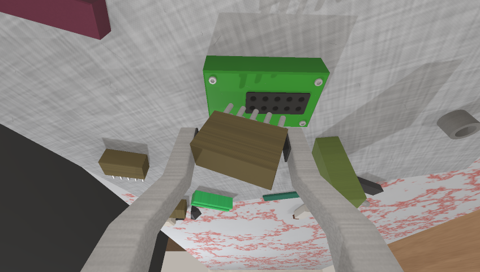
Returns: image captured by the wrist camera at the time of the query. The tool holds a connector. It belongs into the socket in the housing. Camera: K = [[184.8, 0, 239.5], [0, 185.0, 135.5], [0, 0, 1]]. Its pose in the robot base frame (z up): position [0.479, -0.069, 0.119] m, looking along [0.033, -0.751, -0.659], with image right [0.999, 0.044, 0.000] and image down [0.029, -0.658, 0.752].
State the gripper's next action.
Swing the connector's back end 19.7° right and 6.4° farther from the camera, pivoting on its leading end. Move the connector 14.0 mm right and 6.6 mm farther from the camera. Then slide it straight in.
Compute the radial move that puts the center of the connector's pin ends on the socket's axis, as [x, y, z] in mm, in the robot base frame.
[15.2, -2.7, 0.0]
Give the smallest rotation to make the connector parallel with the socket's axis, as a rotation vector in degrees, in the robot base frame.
[1, 21, 0]
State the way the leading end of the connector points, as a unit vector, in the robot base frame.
[0.35, -0.01, -0.94]
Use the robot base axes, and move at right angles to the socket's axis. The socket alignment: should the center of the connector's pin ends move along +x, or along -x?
+x
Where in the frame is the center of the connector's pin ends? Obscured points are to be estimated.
(255, 116)
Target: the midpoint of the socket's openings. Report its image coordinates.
(276, 104)
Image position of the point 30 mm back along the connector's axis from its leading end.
(237, 153)
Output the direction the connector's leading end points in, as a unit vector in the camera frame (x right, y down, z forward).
[0.35, -0.68, 0.64]
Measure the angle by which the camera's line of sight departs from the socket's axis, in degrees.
40.3°
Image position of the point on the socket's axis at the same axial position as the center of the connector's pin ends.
(279, 120)
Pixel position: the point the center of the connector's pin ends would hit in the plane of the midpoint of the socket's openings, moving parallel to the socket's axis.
(254, 100)
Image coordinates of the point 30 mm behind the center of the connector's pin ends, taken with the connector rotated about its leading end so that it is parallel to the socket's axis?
(259, 157)
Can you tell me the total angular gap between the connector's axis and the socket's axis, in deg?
20.7°
